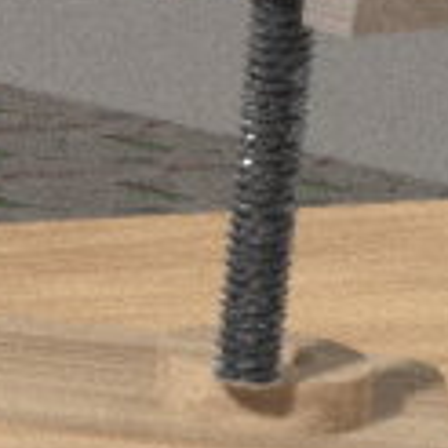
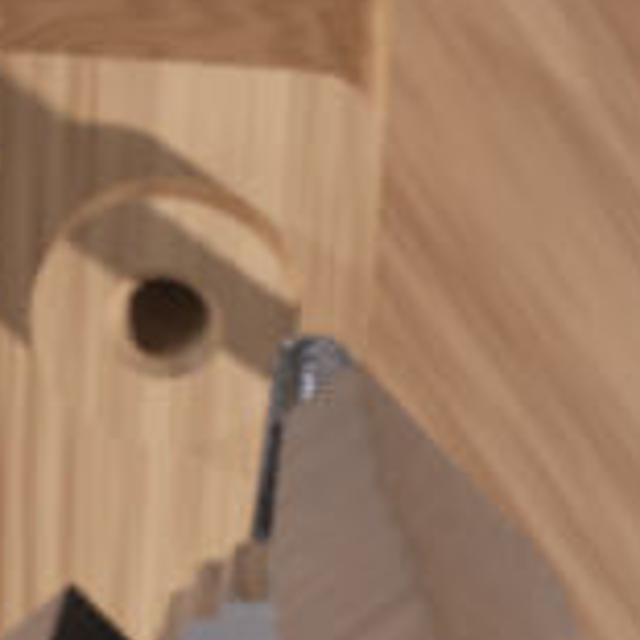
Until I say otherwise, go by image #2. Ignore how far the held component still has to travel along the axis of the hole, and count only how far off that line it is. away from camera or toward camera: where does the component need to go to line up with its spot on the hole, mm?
toward camera, 2 mm

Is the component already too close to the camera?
No

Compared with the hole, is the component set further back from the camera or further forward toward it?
Further back

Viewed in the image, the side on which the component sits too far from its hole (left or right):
Right

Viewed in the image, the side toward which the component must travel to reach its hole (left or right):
Left

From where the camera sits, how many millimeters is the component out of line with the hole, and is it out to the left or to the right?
15 mm, to the right
